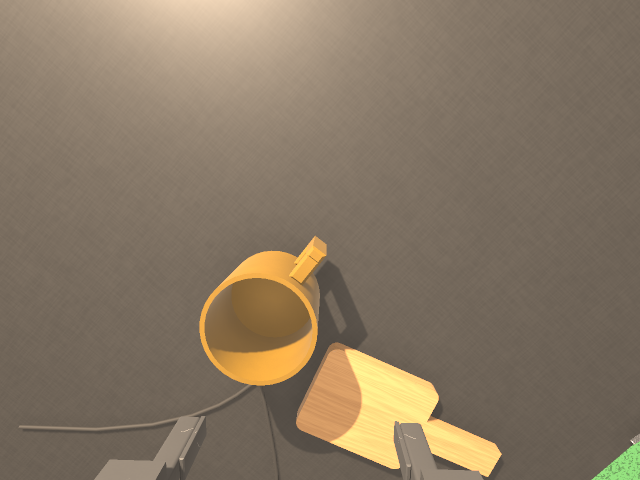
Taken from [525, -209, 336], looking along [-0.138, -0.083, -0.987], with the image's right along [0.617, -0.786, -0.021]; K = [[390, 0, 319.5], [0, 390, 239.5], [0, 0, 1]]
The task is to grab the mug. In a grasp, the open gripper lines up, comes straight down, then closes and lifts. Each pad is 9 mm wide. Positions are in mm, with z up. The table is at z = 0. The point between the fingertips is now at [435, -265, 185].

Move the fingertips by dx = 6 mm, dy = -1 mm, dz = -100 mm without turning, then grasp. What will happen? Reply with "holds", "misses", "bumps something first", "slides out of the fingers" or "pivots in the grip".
misses

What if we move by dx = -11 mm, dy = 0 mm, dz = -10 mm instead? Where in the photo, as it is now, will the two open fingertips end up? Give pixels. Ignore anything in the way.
[199, 427] and [374, 432]

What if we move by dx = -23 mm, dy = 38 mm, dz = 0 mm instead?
[105, 412] and [291, 417]

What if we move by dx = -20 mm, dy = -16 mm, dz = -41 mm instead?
[231, 420] and [379, 424]
